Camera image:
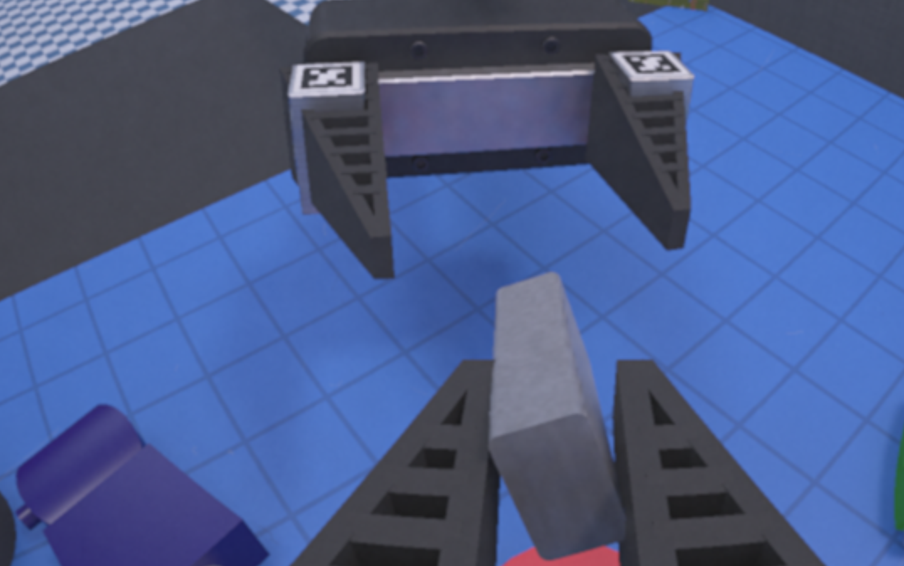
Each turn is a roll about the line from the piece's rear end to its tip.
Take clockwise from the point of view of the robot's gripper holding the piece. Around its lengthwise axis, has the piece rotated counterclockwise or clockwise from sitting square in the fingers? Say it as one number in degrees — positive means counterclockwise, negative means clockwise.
18
